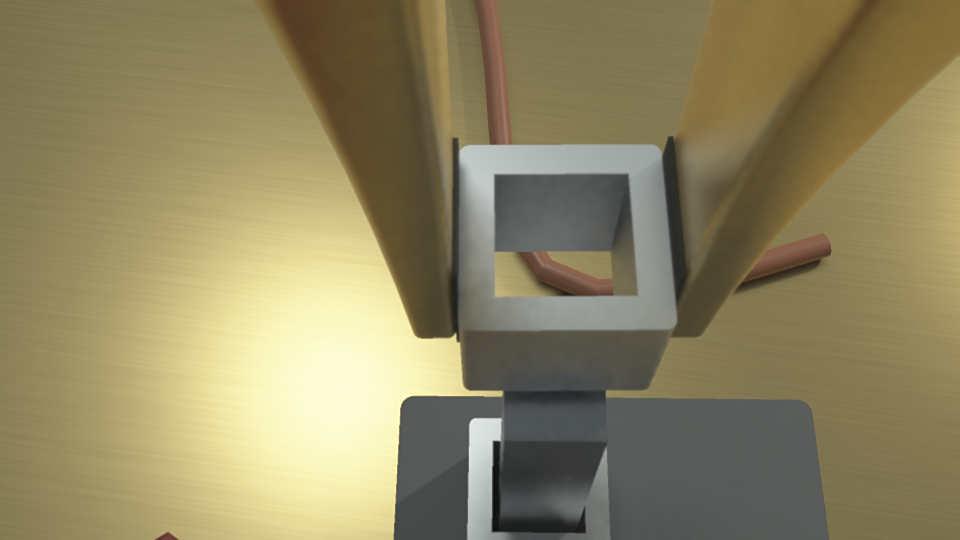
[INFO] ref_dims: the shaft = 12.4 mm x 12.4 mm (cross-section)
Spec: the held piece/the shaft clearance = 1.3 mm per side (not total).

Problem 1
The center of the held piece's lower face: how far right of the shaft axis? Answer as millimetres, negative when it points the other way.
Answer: -1.8
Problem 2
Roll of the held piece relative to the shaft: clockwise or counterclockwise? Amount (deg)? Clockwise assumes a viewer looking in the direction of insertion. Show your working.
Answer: Across its leading end, its midline runs from (462, 305) to (644, 304)
Matched to the shaft, that would run from (462, 304) to (644, 306)
So it's rolled about 1° counterclockwise
Answer: counterclockwise, 1°
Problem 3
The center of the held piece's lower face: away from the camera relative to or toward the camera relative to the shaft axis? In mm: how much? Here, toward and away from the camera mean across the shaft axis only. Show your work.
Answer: Leading end at (553, 305), shaft at (554, 391)
Gap along the axis ≈ 2.2 mm
Pushed straight on, it lands at (552, 312)
Its miss has a component of 77.9 px away from the camera
Scale that way ≈ 7.52 px/mm
Offset = 77.9 / 7.52 = 10.4 mm
Answer: away, 10.4 mm
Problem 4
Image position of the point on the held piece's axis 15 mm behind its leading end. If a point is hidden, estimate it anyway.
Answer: (561, 249)
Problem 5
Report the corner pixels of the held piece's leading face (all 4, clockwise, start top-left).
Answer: (463, 225), (638, 224), (651, 391), (462, 392)
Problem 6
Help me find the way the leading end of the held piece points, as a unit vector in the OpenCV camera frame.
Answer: [0.00, 0.44, 0.90]
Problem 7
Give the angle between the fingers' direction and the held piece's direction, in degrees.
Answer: 1°
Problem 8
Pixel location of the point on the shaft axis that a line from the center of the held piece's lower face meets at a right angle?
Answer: (555, 385)
